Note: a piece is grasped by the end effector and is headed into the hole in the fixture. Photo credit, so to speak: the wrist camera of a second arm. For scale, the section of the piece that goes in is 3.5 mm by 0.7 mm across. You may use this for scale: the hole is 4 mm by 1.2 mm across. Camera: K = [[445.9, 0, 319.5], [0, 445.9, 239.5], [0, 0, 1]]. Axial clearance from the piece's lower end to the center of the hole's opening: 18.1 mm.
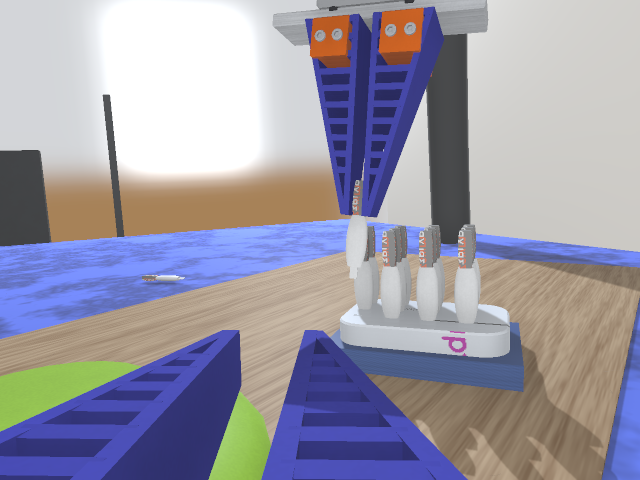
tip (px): (353, 278)
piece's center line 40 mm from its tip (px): (360, 192)
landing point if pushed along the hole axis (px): (354, 316)
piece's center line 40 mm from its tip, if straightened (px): (349, 192)
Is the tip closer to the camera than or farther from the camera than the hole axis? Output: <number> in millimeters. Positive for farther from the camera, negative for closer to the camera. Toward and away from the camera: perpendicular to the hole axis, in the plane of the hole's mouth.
-1.5
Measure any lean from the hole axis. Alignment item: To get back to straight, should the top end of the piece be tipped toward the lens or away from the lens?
The top end should be tipped 4.6° toward the lens.
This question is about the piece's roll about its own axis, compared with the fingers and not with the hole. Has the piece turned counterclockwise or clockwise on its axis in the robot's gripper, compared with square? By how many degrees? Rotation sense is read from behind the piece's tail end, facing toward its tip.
Can't tell exactly from this view: somewhere between 2.0° clockwise and 59.0° counterclockwise. A closer look or another angle would help.
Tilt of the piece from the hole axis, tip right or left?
left
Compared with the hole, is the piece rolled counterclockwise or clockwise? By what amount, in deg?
Hard to tell from this view: probably between 3.0° clockwise and 58.0° counterclockwise. A closer look or another angle would help.
